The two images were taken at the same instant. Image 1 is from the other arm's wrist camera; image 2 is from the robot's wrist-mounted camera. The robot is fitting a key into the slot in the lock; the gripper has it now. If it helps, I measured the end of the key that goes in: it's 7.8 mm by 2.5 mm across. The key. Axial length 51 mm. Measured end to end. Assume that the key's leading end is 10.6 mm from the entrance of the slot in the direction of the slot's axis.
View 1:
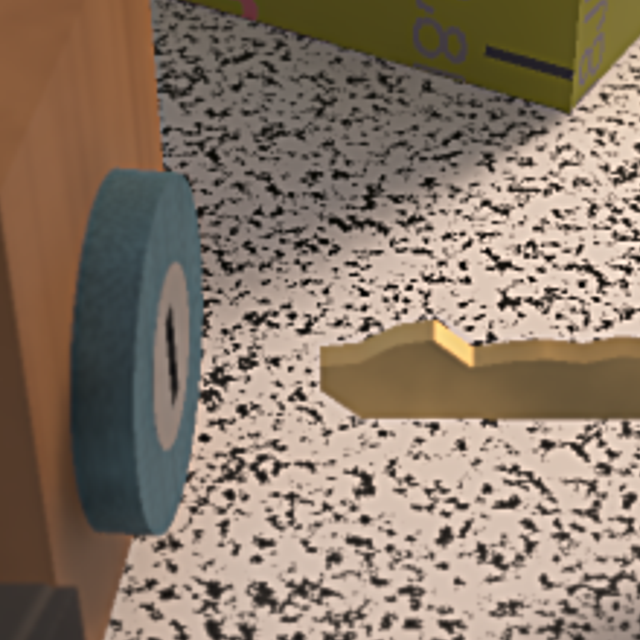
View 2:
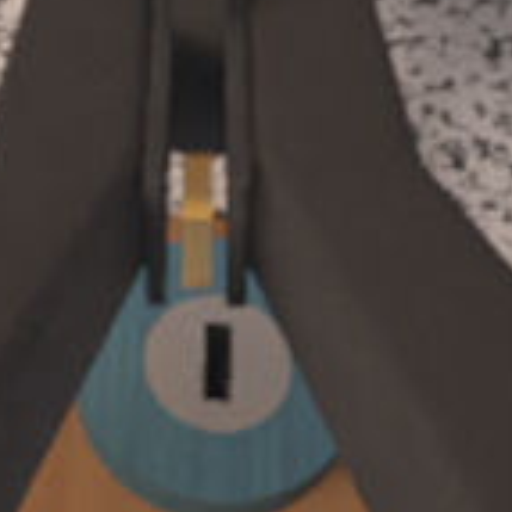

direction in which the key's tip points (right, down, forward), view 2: [0.03, 0.70, 0.71]
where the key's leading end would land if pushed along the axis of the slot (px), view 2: x=187, y=335
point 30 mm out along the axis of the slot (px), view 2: x=252, y=176
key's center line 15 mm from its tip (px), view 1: x=518, y=369

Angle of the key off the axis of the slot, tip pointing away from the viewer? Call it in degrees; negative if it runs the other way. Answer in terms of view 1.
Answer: -2

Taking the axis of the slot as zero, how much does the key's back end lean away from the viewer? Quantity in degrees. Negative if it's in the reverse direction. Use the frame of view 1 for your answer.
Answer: 2
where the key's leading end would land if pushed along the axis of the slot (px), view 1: x=180, y=358
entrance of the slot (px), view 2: x=217, y=361
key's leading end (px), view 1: x=320, y=368
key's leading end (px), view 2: x=196, y=276
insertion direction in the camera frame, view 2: [-0.05, 0.72, 0.70]
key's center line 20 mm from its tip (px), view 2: x=198, y=148
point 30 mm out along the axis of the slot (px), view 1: x=576, y=386

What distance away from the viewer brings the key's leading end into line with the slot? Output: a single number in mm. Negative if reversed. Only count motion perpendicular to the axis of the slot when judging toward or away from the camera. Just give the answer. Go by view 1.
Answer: -3.8

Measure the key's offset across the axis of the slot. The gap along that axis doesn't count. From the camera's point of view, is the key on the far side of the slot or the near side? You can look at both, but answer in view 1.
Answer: The far side
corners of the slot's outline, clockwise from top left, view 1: x=170, y=301, x=178, y=388, x=171, y=410, x=164, y=323
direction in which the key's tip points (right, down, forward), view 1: [-1.00, 0.00, -0.05]

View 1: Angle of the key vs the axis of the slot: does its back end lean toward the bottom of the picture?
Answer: no
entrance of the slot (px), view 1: x=171, y=356

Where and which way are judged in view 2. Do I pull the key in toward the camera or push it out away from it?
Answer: Pull it in toward the camera, 2.0 mm.

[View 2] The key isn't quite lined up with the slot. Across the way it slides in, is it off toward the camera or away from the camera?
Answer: away
